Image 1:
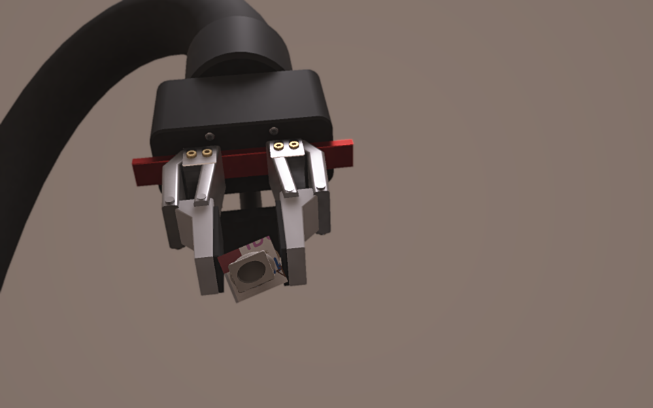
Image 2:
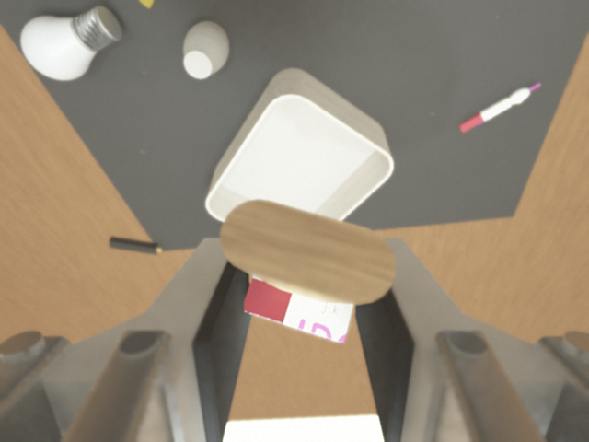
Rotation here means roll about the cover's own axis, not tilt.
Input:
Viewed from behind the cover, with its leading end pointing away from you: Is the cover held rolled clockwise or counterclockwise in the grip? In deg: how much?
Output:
Clockwise, 17°

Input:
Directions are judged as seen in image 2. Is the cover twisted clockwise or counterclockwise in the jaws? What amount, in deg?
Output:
Clockwise, 17°

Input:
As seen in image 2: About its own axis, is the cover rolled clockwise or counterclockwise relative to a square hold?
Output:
Clockwise

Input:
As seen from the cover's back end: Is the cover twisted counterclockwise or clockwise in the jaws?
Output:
Clockwise
